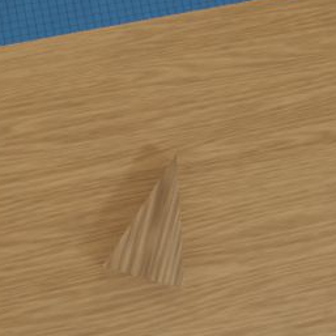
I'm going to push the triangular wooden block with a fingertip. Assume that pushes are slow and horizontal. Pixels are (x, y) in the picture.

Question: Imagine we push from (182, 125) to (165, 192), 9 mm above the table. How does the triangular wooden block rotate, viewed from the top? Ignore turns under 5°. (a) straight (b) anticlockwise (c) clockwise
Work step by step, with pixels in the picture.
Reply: In the picture, it goes mostly down.
The center of mass is at (153, 236).
The push's line passes through the center of mass.
Pushing down, through the center of mass, slides it with almost no turn.
Answer: a
